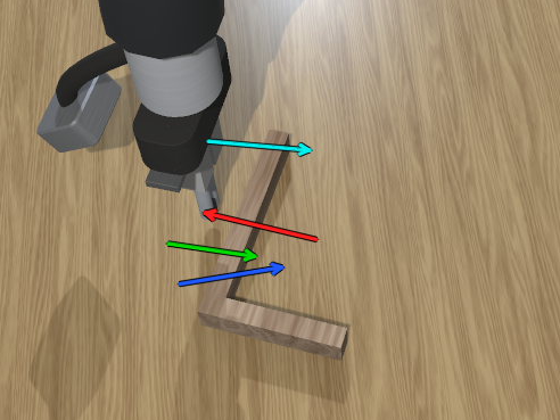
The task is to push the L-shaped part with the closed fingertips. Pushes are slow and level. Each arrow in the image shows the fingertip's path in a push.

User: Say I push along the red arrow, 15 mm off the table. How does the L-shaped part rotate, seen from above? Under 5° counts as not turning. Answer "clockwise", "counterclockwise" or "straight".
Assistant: counterclockwise
